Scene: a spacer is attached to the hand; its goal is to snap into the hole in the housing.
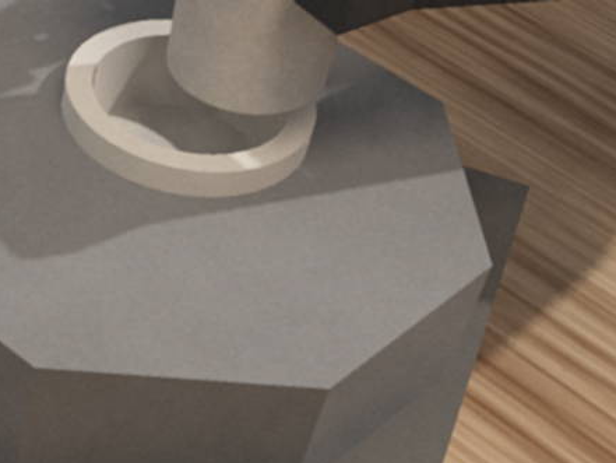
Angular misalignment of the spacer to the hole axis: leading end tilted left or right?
right
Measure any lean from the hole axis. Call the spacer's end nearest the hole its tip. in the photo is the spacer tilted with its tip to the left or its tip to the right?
right
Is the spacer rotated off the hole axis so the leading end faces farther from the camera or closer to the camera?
farther
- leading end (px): (246, 63)
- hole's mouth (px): (191, 92)
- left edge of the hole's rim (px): (93, 70)
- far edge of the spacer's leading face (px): (257, 18)
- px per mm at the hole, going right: 7.7
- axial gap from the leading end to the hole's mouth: 5.2 mm
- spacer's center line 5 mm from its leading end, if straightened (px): (255, 30)
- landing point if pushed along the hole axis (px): (237, 97)
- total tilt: 3.1°
